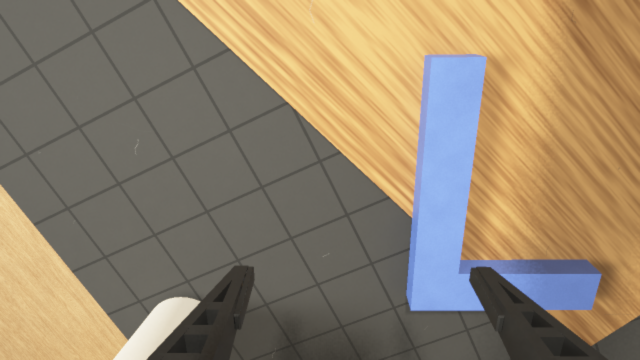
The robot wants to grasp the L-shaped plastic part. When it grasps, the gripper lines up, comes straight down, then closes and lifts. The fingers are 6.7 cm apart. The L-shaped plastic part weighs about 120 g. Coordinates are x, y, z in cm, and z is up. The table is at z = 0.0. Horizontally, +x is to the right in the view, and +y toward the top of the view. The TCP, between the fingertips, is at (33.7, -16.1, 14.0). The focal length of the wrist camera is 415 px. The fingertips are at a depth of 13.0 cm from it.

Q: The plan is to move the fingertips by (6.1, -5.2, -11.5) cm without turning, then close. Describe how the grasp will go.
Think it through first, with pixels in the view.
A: Open fingertips: (389, 237) and (499, 237)
Their height above the table: 2.4 cm
Way in: clear.
Between the pads: nothing. They close 0.7 cm short of it.
Answer: The fingers miss it, and close on air.
